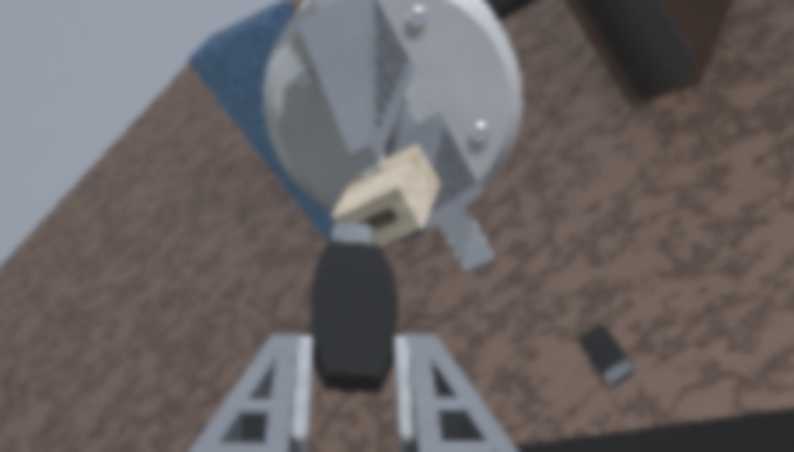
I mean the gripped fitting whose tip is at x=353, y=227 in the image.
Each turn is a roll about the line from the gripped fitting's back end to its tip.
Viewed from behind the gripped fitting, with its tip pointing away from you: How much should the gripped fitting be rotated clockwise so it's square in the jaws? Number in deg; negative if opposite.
-5
